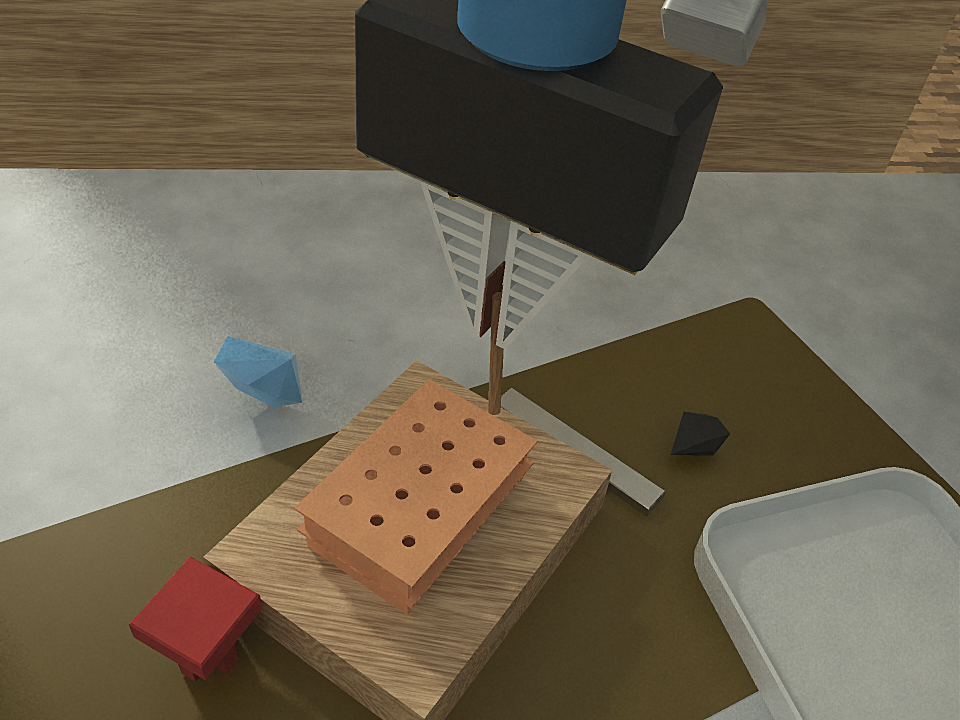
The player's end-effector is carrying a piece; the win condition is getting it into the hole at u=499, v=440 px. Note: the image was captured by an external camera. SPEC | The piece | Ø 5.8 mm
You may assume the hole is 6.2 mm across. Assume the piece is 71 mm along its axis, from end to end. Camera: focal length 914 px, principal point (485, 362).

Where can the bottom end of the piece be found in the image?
(494, 410)
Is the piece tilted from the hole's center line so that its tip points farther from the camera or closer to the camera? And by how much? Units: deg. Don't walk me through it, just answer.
0 degrees
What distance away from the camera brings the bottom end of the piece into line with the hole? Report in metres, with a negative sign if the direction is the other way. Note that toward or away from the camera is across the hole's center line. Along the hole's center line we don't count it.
+0.0097
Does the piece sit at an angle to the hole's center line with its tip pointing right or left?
right
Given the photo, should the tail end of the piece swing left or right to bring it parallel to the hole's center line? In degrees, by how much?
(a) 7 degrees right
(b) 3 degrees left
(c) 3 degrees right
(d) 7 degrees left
c
